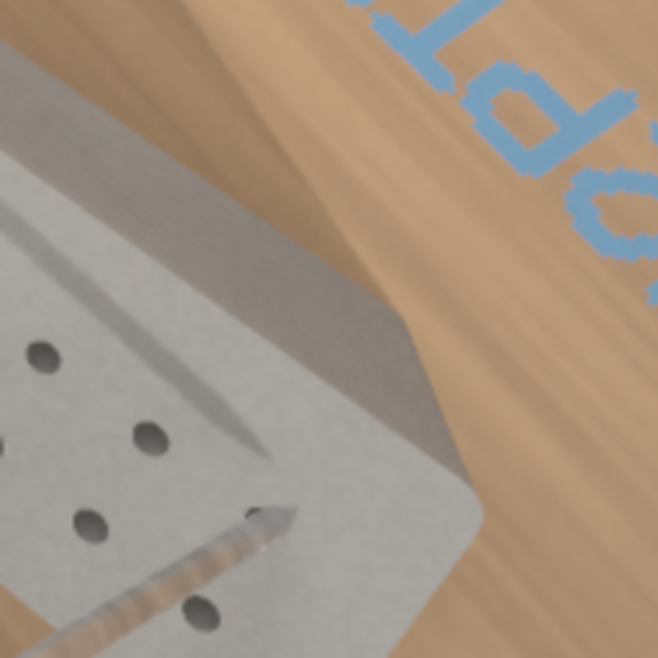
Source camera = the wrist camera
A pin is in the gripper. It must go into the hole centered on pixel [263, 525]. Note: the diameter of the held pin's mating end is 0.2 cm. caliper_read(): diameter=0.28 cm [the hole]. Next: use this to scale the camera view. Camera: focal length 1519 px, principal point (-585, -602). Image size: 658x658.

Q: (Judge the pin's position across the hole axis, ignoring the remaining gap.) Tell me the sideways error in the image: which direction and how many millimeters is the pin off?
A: Right, 2.7 mm

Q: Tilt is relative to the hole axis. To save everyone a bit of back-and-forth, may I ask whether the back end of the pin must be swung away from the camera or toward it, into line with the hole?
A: Away

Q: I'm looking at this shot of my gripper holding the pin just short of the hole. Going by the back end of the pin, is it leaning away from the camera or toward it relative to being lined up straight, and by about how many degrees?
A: Toward the camera, 8.2°

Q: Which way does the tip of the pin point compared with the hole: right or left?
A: Right

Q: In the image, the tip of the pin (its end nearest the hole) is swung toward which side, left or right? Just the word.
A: right

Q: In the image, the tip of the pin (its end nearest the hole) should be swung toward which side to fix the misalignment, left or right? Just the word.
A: left

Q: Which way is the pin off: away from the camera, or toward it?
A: toward
